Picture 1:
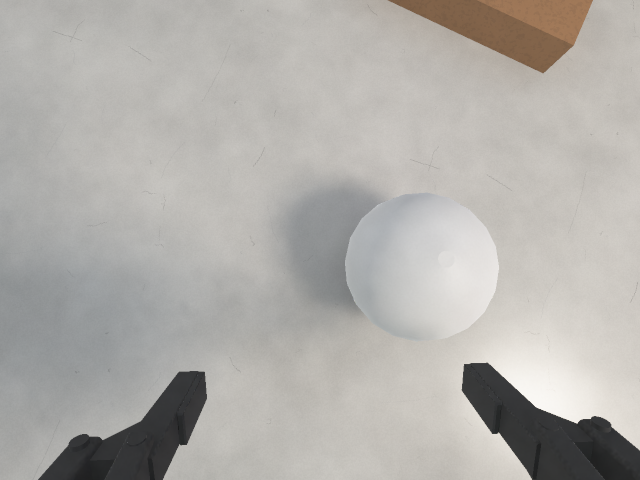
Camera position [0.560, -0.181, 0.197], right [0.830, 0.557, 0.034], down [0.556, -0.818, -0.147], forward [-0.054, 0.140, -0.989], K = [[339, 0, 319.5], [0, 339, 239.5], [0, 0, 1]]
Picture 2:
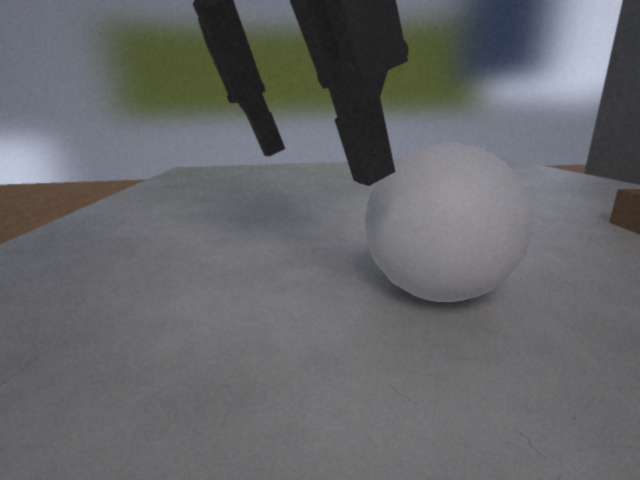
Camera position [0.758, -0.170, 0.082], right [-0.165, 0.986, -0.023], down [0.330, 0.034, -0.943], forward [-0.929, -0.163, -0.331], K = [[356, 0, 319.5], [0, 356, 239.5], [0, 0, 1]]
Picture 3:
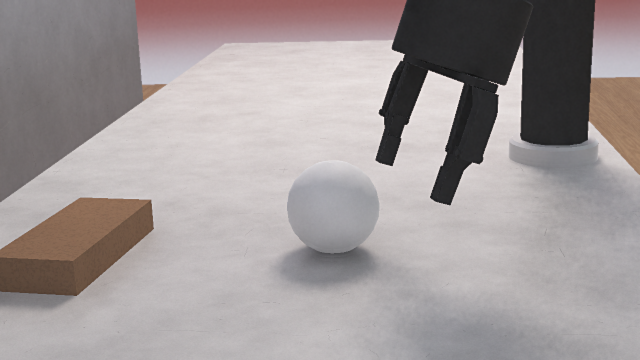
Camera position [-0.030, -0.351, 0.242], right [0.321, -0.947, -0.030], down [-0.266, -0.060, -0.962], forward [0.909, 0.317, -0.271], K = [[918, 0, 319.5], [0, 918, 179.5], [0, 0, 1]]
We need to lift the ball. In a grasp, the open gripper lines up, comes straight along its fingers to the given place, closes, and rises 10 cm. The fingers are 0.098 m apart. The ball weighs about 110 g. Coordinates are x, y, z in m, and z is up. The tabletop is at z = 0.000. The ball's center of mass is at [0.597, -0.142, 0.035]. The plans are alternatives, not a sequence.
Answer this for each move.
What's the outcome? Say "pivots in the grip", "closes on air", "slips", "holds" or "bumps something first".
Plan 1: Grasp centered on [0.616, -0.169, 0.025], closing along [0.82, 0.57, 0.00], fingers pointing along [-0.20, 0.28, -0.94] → slips
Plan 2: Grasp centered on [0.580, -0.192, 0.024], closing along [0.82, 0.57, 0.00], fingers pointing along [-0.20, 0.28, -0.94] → bumps something first
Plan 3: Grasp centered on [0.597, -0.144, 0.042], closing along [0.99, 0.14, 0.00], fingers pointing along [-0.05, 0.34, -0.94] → holds
